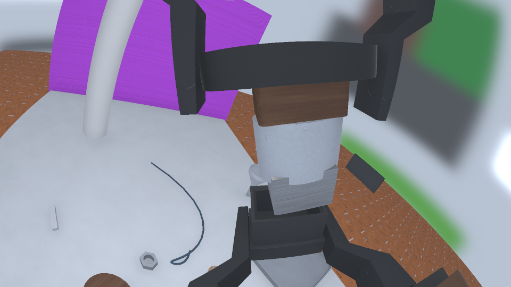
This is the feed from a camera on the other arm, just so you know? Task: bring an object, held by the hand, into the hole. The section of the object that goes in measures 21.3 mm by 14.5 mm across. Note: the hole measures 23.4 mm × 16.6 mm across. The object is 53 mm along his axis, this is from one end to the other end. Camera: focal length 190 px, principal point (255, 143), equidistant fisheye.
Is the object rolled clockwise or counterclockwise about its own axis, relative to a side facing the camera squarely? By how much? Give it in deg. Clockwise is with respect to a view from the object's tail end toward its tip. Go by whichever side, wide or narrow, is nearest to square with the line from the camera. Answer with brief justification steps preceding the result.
Across its tip, its midline runs from (272, 201) to (323, 191)
Square to the camera, that would run from (272, 195) to (324, 197)
So it's rolled about 18° counterclockwise
Answer: 18 degrees counterclockwise
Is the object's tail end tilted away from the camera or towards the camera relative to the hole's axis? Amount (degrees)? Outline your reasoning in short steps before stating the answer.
If it were straight, the object would be seen about 50° from end-on
It's seen about 45° from end-on
Its tail end leans 50 - 45 = 5° towards the camera, so its tip points away from the camera
Answer: 5 degrees towards
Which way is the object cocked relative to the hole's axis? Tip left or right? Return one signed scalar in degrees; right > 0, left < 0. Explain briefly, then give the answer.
Tip at (298, 196)
50 mm back along its center line: (297, 54)
If it were straight, that would be at (307, 54)
The difference has a component of 10.0 px left
At about 3.66 px/mm, that's 10.0 / 3.66 = 2.7 mm
Its tail end leans asin(2.7 / 50) = 3° that way, so its tip points right
Answer: 3
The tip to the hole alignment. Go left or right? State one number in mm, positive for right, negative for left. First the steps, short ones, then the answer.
Tip at (298, 196), hole at (286, 199)
Gap along the axis ≈ 2.4 mm
Pushed straight in, it lands at (298, 201)
Its miss has a component of 11.8 px right
Scale that way ≈ 2.55 px/mm
Offset = 11.8 / 2.55 = 4.6 mm
Answer: -4.6
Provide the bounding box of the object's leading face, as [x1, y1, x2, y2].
[269, 180, 329, 215]
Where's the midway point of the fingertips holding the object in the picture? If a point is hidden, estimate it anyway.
(292, 107)
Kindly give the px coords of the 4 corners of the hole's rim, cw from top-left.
(255, 189), (309, 184), (321, 210), (257, 217)
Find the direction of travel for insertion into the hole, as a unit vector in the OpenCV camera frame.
[0.04, 0.91, 0.42]
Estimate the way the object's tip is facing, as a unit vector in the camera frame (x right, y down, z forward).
[0.11, 0.87, 0.48]
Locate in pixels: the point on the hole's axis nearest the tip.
(286, 195)
